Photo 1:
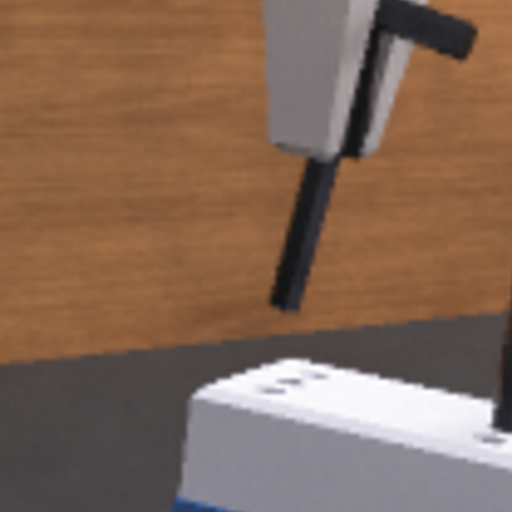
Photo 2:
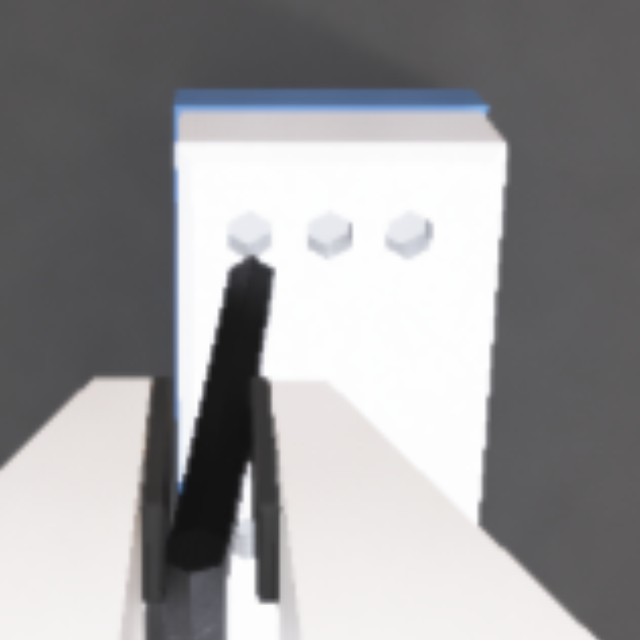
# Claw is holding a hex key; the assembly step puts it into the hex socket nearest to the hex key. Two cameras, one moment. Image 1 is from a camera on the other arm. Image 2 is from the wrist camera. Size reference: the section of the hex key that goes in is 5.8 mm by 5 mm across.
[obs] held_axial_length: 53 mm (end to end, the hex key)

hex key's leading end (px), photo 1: [283, 307]
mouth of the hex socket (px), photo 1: [269, 389]
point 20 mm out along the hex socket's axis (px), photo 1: [284, 271]
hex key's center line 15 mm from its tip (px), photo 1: [305, 222]
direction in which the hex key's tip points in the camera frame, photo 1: [-0.28, 0.87, 0.40]
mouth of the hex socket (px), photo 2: [249, 235]
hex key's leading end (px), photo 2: [252, 277]
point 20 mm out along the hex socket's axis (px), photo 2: [254, 289]
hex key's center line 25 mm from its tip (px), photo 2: [228, 405]
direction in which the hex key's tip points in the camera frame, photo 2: [0.11, -0.57, 0.82]
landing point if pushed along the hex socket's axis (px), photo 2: [249, 240]
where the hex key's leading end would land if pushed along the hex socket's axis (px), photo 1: [272, 390]
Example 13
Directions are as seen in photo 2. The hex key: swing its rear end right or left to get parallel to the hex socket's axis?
right
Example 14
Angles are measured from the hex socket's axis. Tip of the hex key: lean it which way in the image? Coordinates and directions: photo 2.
Left
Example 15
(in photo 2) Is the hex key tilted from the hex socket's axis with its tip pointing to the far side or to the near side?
near side
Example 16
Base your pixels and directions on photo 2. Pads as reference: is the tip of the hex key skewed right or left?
right
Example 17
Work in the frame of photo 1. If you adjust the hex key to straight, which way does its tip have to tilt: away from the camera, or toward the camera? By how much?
Toward the camera, 10 degrees
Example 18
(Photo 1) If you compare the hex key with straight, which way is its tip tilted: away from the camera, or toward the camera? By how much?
Away from the camera, 10 degrees
